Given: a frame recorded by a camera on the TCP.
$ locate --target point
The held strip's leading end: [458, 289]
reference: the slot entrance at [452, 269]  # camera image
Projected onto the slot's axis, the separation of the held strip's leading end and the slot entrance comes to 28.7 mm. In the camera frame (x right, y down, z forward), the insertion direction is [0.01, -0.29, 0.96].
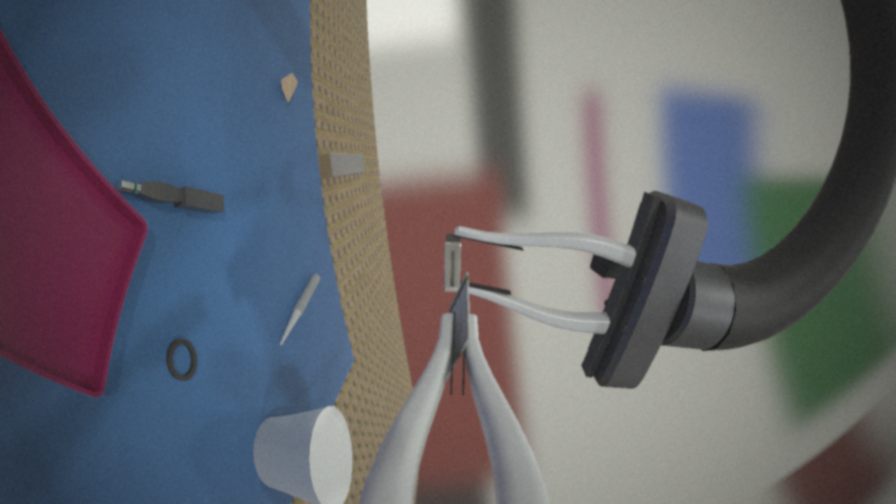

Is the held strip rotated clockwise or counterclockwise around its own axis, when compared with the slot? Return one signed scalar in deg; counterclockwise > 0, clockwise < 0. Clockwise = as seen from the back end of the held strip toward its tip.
-23
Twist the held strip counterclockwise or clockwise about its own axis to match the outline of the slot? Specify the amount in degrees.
23° counterclockwise
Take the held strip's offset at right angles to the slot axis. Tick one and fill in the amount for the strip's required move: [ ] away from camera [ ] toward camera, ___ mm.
Away from camera, 1.1 mm
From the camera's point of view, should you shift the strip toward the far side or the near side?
The far side
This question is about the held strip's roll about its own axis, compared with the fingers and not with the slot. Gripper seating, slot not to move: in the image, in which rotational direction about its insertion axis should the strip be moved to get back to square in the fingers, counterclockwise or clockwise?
Counterclockwise
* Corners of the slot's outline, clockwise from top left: [450, 250], [454, 250], [454, 287], [449, 286]
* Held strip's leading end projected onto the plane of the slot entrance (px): [459, 267]
